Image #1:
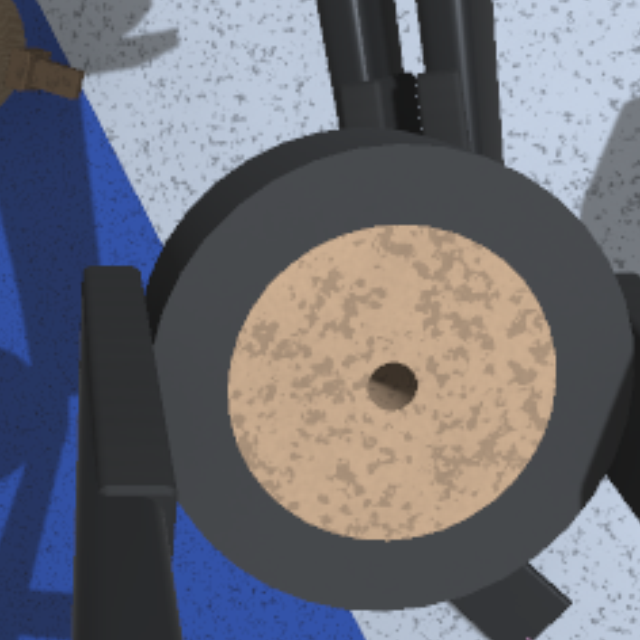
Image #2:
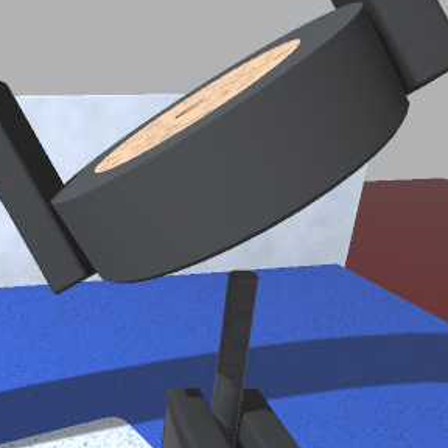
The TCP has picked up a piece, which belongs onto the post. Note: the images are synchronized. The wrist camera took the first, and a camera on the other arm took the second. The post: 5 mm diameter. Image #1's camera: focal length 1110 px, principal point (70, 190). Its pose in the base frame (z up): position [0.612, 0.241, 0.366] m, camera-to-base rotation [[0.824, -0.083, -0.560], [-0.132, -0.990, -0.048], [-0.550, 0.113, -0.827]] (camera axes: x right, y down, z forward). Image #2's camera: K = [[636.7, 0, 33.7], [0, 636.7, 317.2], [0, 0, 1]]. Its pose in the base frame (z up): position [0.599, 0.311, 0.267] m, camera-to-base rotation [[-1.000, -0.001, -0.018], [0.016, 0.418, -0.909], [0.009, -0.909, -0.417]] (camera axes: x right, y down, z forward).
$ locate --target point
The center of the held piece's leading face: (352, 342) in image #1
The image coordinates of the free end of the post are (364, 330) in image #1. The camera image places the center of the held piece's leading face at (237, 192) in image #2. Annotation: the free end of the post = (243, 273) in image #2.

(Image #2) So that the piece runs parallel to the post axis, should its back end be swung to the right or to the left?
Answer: right

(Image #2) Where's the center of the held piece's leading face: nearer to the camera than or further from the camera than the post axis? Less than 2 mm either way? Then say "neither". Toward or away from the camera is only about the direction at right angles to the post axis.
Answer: nearer

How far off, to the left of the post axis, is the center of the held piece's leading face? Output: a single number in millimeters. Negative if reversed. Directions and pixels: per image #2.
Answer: +3

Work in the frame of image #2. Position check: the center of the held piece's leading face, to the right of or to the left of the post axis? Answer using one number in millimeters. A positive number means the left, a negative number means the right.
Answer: +3

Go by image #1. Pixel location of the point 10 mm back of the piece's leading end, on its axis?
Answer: (378, 370)

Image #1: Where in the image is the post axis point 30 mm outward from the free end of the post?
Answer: (271, 413)

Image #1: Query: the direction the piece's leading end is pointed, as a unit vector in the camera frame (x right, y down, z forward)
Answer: [-0.03, -0.17, 0.98]

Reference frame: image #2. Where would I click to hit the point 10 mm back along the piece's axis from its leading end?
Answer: (206, 136)

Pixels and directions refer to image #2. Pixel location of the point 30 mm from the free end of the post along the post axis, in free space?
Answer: (269, 82)

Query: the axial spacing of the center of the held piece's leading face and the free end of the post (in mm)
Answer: 14

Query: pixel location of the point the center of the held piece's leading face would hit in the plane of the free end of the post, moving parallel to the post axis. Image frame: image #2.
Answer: (226, 277)

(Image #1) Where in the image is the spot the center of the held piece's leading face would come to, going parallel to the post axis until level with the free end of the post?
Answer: (389, 308)
